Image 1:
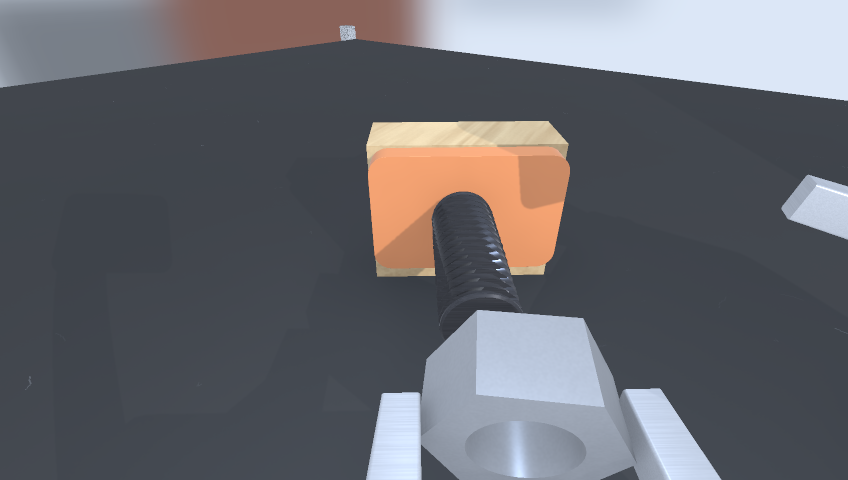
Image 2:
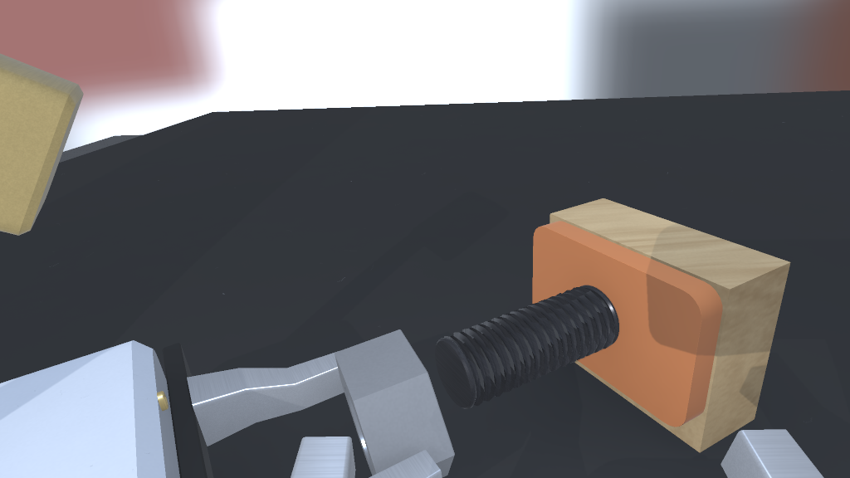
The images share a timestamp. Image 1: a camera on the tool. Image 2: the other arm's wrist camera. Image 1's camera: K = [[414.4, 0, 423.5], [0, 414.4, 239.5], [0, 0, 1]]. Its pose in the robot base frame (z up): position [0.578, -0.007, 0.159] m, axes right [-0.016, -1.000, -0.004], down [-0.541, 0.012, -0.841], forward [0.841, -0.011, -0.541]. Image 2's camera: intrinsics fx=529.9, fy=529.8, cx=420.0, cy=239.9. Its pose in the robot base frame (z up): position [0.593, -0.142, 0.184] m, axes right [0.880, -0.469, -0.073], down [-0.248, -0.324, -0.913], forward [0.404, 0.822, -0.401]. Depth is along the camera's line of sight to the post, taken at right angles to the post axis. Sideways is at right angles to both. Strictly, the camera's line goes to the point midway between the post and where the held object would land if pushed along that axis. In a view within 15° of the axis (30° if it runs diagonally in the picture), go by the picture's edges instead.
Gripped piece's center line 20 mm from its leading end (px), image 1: (523, 449)
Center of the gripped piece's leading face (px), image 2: (424, 401)
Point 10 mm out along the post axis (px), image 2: (424, 385)

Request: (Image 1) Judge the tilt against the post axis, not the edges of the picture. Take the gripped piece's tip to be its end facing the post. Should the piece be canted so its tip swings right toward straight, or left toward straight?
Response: Left
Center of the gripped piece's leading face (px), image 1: (517, 366)
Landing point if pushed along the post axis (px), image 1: (507, 326)
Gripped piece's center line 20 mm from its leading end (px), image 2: (359, 427)

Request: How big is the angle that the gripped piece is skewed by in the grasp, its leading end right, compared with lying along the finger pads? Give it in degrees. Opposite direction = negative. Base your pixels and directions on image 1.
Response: 7
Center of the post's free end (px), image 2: (451, 374)
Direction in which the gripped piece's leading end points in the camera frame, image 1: [0.11, -0.62, 0.78]
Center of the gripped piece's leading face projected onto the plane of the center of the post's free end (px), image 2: (463, 384)
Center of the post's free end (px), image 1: (482, 328)
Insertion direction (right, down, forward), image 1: [-0.02, -0.54, 0.84]
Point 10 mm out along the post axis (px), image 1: (487, 356)

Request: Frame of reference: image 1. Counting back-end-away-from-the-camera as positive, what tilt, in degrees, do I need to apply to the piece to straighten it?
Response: -4 degrees

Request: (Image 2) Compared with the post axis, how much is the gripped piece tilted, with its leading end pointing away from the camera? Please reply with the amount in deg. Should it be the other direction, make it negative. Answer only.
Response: -9

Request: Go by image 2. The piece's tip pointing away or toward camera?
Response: toward

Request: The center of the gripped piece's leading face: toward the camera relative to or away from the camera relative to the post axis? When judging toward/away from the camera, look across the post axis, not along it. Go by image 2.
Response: Toward

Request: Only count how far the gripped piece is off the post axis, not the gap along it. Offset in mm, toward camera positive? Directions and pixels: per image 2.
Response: 5.3 mm
